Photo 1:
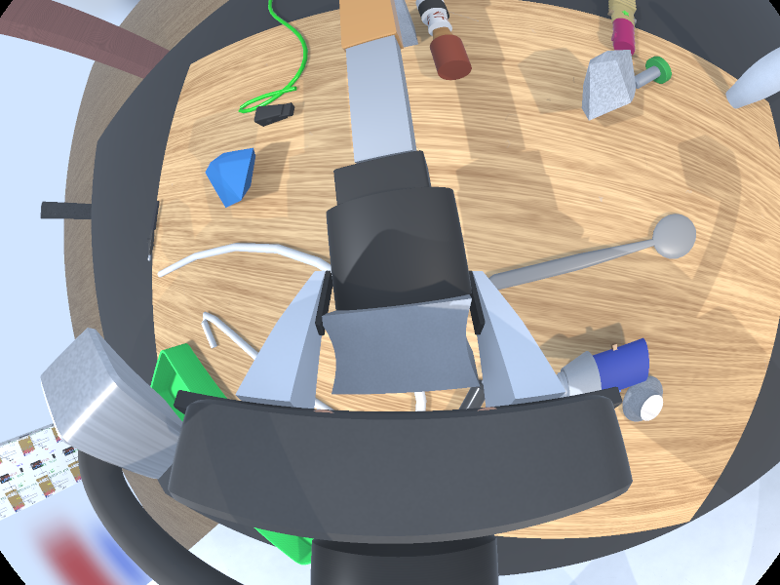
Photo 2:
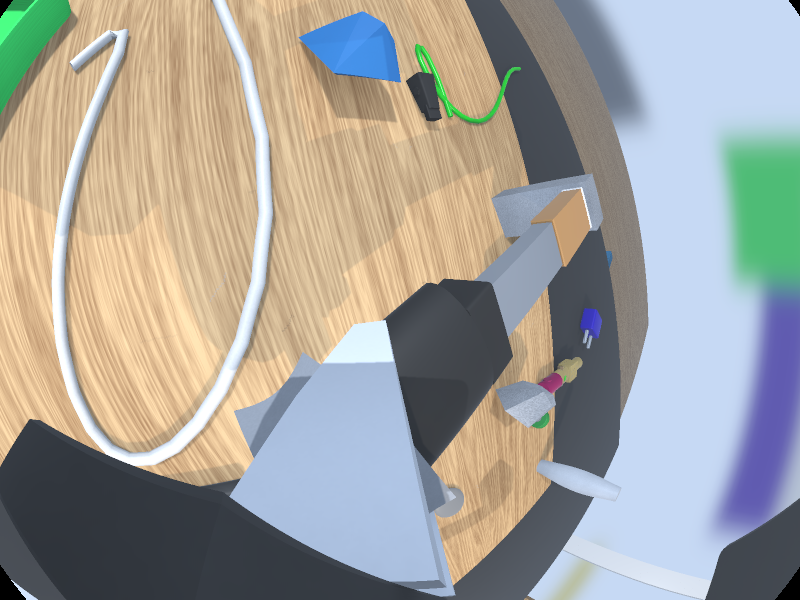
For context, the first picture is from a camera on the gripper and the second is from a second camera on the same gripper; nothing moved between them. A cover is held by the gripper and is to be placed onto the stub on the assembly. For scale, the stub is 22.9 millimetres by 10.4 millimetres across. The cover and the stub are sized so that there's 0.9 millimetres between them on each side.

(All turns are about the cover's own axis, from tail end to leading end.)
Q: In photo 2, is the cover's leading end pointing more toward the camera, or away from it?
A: Away
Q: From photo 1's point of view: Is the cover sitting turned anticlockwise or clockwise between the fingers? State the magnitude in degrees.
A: Anticlockwise, 12°
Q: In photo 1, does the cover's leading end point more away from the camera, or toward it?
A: Away
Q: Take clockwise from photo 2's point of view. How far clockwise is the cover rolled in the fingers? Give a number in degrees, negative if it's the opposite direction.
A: -12
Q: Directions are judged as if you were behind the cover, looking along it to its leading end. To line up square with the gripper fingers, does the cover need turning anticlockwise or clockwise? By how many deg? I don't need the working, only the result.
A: Clockwise, 12°
